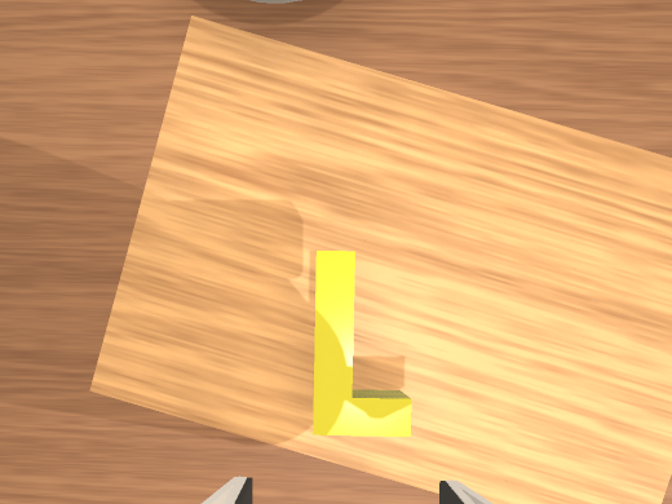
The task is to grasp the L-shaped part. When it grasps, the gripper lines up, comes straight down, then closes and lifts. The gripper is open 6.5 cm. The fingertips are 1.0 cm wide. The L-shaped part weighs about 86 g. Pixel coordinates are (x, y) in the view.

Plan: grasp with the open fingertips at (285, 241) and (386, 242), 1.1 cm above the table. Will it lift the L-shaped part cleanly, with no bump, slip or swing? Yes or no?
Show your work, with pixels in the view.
Way in: clear.
Between the pads: nothing. They close 0.5 cm to the side of it.
Answer: No
